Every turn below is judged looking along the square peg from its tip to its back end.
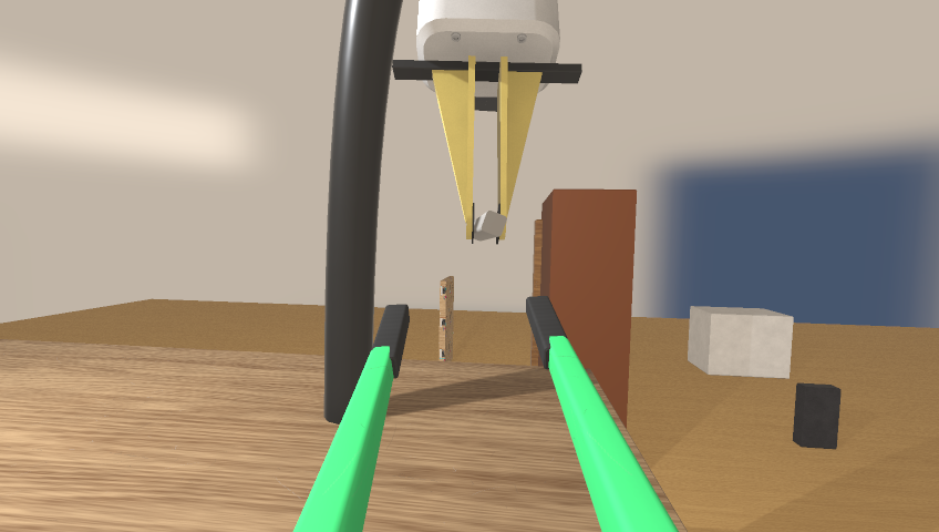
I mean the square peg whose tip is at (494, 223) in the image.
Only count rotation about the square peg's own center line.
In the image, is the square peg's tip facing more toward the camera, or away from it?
toward

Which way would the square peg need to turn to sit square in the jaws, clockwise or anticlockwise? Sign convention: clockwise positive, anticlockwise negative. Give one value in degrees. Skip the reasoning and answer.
-19

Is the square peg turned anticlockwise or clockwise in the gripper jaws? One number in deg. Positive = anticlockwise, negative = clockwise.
-19
